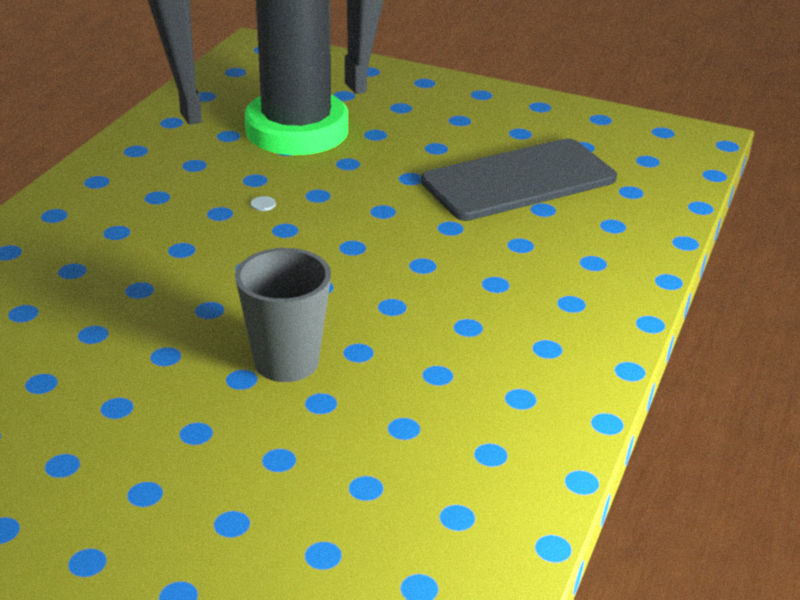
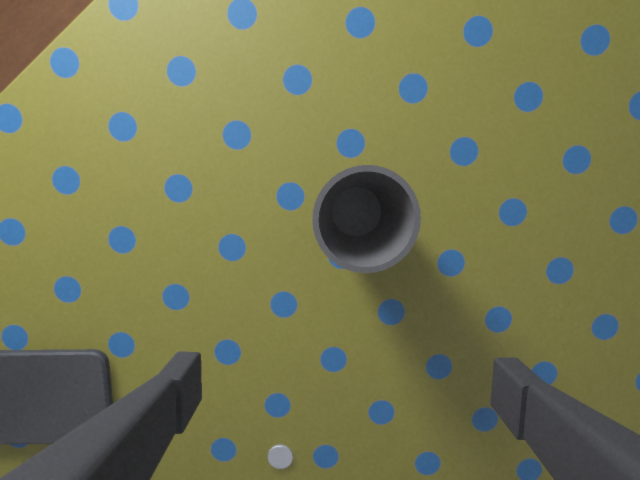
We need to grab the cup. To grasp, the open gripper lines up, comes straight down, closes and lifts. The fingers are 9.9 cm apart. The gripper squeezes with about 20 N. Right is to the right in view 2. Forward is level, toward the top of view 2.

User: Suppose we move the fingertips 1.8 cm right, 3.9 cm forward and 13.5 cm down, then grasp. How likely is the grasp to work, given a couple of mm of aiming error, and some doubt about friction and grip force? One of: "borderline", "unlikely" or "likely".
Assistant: likely

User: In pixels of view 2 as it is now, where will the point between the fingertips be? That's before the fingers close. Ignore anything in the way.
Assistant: (362, 225)

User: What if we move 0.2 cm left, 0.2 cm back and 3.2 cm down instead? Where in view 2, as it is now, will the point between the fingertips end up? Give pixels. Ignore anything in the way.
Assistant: (336, 348)
